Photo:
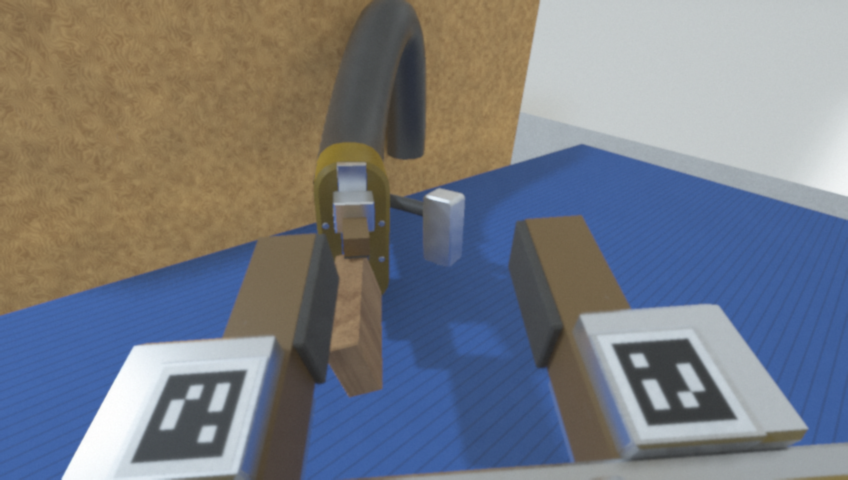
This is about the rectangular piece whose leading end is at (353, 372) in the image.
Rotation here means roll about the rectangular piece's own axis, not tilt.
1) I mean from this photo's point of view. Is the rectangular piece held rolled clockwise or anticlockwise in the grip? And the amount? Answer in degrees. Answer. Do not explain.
17.2 degrees anticlockwise
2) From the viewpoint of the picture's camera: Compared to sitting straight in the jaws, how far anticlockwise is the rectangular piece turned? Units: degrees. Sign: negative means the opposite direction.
17.2
